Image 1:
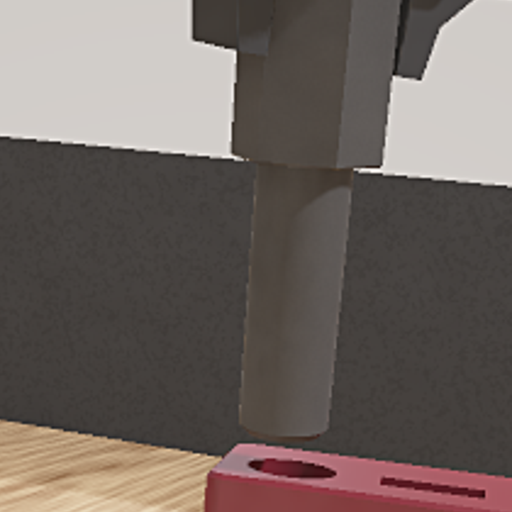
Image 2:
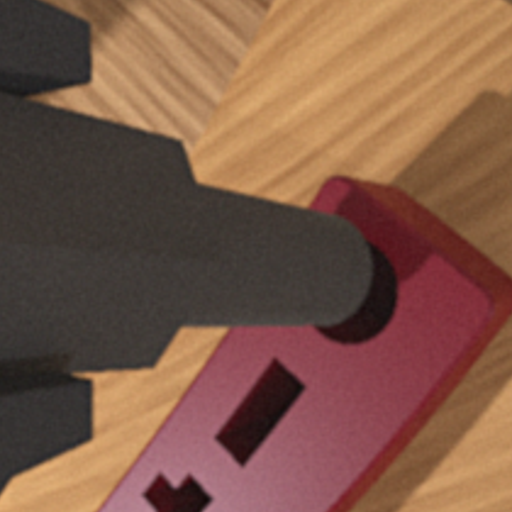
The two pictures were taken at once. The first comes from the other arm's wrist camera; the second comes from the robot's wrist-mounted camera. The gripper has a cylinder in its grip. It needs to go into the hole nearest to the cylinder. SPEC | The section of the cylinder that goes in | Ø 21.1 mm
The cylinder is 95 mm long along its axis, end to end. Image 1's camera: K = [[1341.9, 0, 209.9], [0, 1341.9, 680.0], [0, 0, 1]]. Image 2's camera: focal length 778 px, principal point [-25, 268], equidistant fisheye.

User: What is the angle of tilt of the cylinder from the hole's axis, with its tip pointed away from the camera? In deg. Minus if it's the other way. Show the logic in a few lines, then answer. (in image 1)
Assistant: If it were straight, the cylinder would be seen about 80° from end-on
It's seen about 74° from end-on
Its back end leans 80 - 74 = 6° closer to the camera, so its tip points farther from the camera
So: 6
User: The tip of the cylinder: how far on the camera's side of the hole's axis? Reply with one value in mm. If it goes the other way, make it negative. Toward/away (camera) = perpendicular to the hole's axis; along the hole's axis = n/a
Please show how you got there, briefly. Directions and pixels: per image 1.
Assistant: Image 1: tip at [282, 432], hole at [291, 468]
Image 2: tip at [326, 269], hole at [348, 290]
Let g be the gap along the axis, d the offset away from image 1's camera, and s the offset to the right in image 1
s ≈ -3.2 mm
In image 1 it looks 8.2 mm out along the axis: 0.98 g + 0.19 d = 8.2
In image 2 it looks 3.7 mm out along the axis: 0.35 g - 0.72 d + 0.59 s = 3.7
Solving: g = 9.0 mm, d = -3.4 mm
So: 3.4
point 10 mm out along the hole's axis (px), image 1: [296, 427]
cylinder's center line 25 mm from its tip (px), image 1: [291, 324]
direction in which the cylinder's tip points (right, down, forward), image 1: [-0.06, 0.89, 0.44]
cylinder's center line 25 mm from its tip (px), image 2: [260, 262]
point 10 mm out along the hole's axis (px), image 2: [330, 293]
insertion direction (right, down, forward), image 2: [0.74, -0.03, 0.67]
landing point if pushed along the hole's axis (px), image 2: [342, 268]
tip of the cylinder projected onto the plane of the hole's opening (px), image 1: [278, 469]
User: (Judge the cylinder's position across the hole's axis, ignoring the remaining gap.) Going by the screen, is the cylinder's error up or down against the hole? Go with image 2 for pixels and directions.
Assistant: The error is up on the screen.
